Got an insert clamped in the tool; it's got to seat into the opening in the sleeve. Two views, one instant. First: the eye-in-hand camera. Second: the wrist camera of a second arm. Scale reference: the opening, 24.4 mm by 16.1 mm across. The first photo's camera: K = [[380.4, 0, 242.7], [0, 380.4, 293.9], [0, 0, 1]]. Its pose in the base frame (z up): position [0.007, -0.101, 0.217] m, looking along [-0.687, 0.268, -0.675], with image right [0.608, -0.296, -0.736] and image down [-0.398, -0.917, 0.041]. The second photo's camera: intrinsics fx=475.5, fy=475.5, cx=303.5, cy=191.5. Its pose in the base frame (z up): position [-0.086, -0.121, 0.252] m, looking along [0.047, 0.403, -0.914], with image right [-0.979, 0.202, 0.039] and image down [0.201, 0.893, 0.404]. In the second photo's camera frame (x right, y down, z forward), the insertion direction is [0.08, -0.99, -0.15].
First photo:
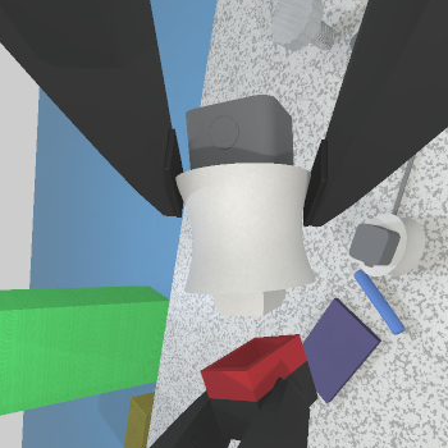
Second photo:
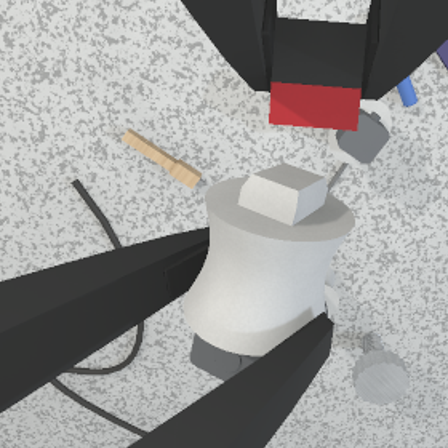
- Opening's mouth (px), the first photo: [251, 351]
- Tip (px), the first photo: [253, 310]
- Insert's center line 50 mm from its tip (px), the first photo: [243, 149]
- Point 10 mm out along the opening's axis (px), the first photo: [242, 323]
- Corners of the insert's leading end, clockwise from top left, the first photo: [221, 316], [245, 305], [281, 305], [262, 316]
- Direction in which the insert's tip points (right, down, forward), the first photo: [0.07, 0.99, 0.12]
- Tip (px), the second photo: [290, 175]
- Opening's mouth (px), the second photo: [312, 126]
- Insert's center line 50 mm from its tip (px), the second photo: [251, 330]
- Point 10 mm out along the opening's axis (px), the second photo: [309, 164]
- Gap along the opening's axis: 13.5 mm
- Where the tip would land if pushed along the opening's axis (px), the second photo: [294, 125]
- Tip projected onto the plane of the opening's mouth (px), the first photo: [265, 349]
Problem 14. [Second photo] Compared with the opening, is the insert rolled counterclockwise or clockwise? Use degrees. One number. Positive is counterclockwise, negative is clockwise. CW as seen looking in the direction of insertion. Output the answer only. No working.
20
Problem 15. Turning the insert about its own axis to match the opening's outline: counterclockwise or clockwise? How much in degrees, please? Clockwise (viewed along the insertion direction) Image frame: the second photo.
Clockwise, 20°
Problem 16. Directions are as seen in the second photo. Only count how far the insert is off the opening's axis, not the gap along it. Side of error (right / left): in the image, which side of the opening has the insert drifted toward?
Left
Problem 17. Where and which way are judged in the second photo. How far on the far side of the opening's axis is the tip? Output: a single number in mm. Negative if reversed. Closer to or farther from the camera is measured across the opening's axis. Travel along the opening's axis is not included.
1.7
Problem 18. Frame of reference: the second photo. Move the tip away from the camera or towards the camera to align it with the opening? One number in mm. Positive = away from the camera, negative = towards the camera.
-1.7
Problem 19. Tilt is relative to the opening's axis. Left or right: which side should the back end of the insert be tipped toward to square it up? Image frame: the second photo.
Right
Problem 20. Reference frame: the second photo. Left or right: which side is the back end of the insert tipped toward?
Left
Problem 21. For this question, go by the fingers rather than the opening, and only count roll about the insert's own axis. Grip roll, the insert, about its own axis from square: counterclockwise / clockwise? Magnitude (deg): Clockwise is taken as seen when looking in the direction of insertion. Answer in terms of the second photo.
Clockwise, 22°
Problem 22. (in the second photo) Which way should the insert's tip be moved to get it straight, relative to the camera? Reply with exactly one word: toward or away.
away
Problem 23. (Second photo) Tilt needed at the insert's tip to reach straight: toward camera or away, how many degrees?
Away, 9°
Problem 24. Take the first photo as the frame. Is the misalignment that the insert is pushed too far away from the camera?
No
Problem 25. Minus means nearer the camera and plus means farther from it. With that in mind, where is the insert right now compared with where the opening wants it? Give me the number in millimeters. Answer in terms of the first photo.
-2.2 mm
